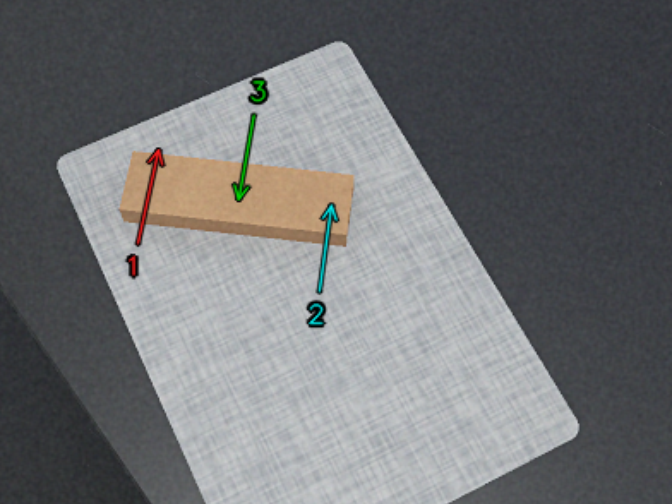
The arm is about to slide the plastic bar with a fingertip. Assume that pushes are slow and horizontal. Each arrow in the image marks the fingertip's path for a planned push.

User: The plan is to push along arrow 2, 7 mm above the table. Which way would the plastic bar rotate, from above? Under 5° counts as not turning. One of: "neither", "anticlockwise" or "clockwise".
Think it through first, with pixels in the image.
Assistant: The push goes from (319, 291) to (331, 205).
In the image, it goes mostly up.
The center of mass is at (238, 198).
The push's line passes right of the center of mass.
Pushing up, right of the center of mass, turns it counterclockwise.
Answer: anticlockwise
